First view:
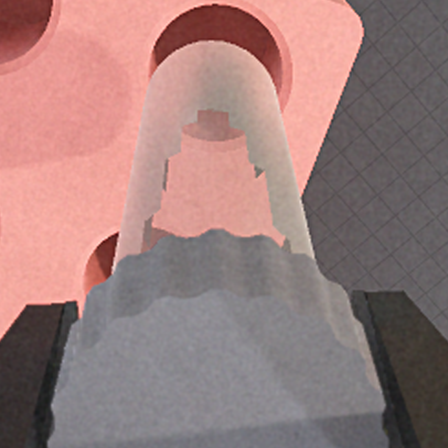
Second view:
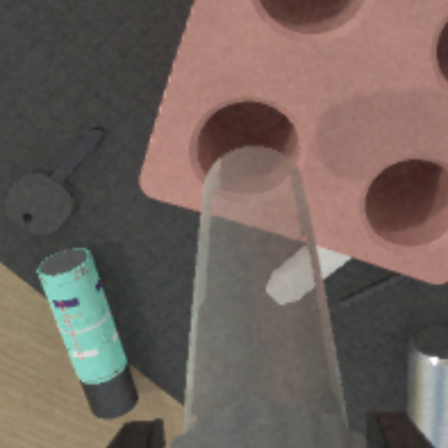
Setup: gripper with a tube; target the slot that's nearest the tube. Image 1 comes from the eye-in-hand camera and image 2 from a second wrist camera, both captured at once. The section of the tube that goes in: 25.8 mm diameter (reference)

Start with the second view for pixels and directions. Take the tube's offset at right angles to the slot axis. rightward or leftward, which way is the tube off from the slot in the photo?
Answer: rightward
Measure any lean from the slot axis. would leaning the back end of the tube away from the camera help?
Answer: yes
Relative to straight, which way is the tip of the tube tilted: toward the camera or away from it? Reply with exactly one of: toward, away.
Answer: away
